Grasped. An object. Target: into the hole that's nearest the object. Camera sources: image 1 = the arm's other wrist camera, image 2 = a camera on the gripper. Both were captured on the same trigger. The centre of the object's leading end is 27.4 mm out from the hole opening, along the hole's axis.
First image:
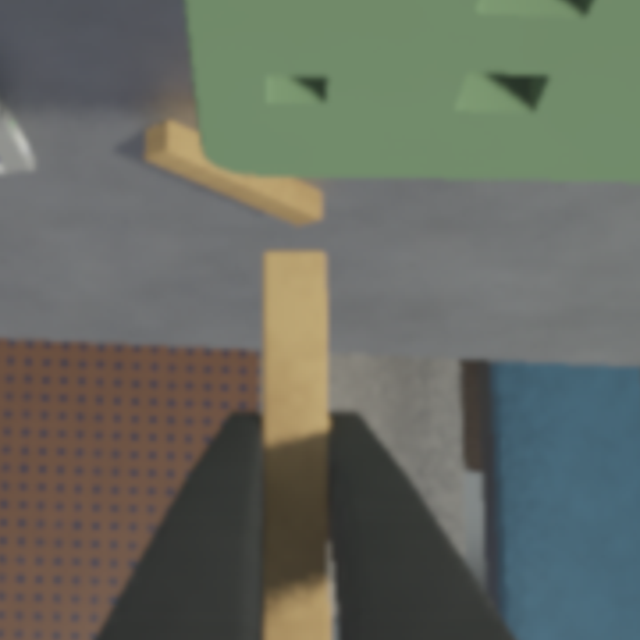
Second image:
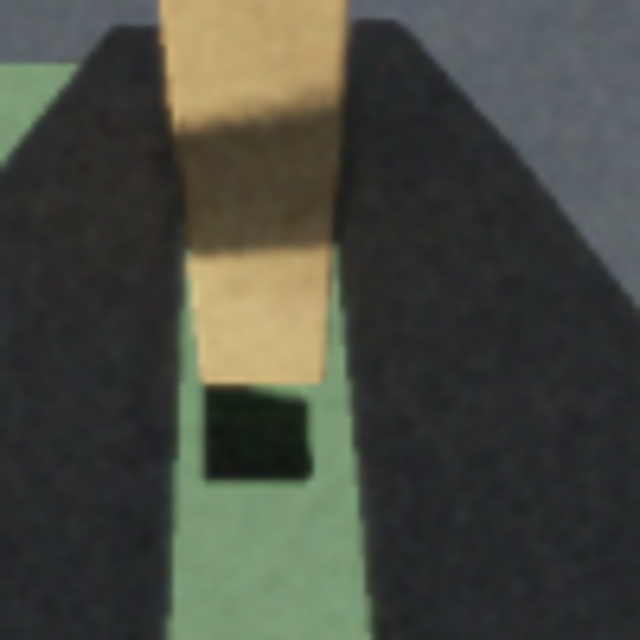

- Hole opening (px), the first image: (296, 90)
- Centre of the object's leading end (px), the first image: (293, 260)
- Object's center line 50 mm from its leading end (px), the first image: (295, 613)
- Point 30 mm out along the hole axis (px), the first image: (298, 277)
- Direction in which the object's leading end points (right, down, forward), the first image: [0.00, -0.96, 0.27]
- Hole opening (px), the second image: (256, 427)
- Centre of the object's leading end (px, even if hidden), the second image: (262, 325)
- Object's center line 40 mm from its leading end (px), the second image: (256, 94)
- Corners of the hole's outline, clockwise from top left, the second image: (200, 374), (309, 372), (313, 482), (201, 483)
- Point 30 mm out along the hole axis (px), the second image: (251, 309)
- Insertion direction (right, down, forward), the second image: [0.06, 0.48, 0.88]
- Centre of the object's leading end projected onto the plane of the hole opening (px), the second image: (264, 431)
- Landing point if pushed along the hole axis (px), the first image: (292, 89)
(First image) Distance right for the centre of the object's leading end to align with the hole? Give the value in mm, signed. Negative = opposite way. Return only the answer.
0.7
